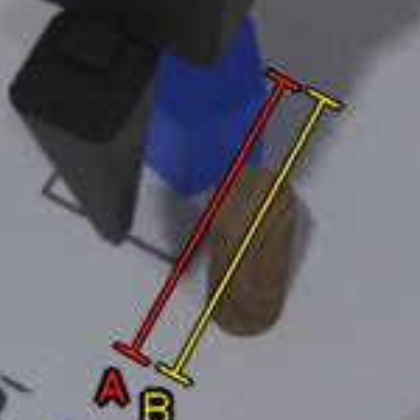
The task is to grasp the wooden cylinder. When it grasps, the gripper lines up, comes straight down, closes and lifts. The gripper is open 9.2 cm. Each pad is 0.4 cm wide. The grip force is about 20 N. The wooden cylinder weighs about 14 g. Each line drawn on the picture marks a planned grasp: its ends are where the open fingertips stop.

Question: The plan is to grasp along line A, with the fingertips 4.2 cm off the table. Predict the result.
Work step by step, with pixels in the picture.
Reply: Open fingertips: [131, 354] and [283, 80]
Way in: clear.
The fingers overlap it by 1.8 cm from their tips.
They only catch its edge, so the first finger pushes it aside.
Answer: A finger catches its edge, and pushes it aside.
